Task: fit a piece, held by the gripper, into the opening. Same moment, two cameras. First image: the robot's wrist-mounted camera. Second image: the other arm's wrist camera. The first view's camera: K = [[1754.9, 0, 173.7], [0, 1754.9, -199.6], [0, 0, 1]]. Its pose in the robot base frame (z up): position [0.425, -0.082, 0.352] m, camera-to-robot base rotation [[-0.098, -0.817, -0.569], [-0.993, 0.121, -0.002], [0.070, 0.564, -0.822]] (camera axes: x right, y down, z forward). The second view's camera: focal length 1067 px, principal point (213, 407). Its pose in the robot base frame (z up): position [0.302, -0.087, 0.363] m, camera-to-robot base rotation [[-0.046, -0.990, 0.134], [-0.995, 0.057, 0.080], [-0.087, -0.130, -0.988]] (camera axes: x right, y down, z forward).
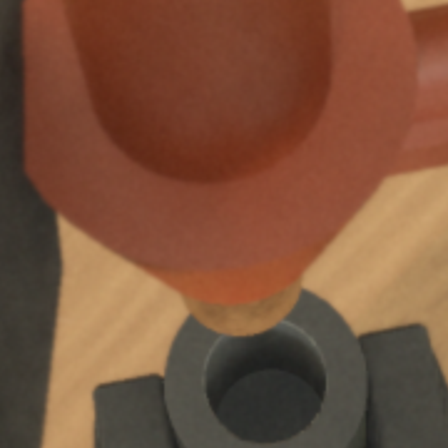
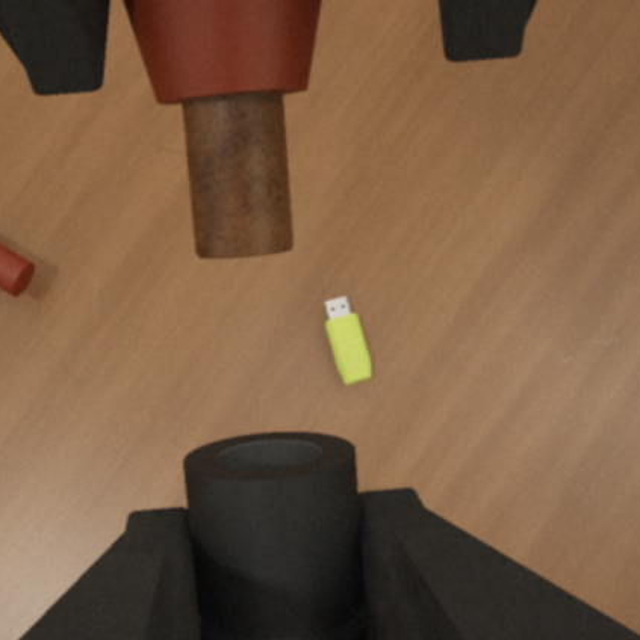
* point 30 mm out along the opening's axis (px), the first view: (246, 243)
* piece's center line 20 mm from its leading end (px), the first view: (223, 162)
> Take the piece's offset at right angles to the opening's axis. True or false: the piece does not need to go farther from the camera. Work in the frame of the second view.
True
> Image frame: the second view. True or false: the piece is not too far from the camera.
False
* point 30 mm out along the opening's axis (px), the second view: (241, 115)
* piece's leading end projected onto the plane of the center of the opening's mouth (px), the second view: (260, 448)
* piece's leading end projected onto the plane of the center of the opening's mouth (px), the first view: (251, 352)
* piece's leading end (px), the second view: (245, 253)
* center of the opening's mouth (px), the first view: (265, 379)
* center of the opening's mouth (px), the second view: (268, 454)
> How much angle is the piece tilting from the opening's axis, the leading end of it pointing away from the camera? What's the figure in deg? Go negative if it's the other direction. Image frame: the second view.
0
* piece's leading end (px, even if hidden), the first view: (240, 274)
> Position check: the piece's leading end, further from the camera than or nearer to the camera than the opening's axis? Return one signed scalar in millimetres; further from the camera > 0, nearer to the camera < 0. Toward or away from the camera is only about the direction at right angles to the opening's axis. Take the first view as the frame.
2.2
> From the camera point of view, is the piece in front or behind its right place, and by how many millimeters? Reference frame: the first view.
Behind, 2.2 mm
